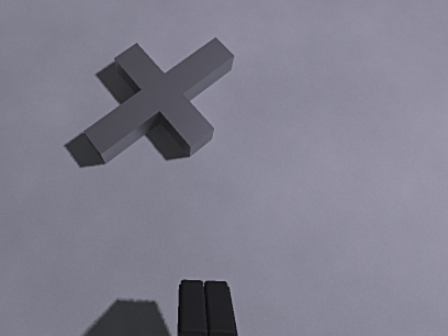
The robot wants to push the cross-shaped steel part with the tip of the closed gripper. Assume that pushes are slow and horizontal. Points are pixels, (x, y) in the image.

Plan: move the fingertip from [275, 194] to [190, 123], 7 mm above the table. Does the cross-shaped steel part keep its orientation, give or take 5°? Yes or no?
Yes
